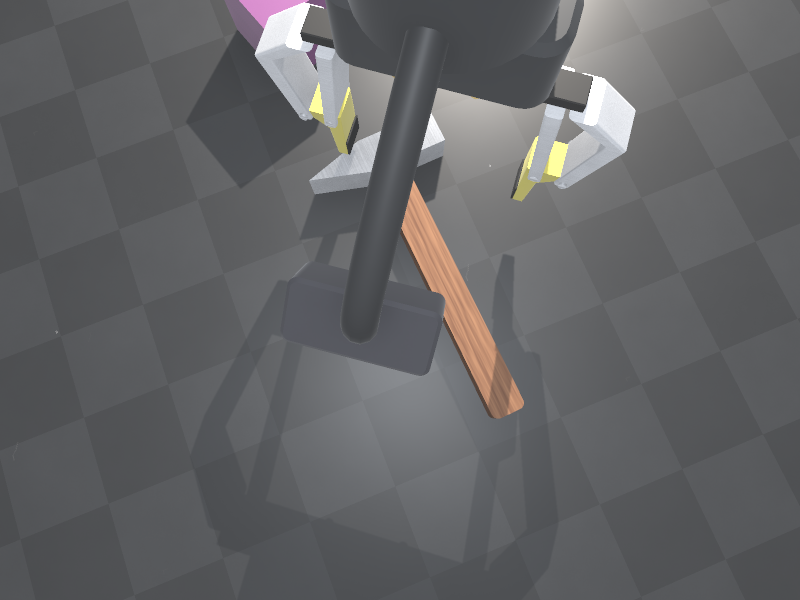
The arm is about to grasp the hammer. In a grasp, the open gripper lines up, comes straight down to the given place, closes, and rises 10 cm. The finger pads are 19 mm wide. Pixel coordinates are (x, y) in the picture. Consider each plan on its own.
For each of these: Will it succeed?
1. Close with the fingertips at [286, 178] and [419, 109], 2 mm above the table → No
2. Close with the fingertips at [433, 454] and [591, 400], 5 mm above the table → No
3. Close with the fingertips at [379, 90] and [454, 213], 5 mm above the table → Yes
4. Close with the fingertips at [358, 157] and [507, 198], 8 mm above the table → No
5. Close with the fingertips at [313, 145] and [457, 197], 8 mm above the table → Yes
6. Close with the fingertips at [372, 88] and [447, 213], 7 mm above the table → Yes
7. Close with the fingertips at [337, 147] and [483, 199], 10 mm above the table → Yes
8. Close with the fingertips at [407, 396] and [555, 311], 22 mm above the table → No
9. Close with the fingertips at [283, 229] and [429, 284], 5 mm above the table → No
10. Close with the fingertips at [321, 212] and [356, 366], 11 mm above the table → No
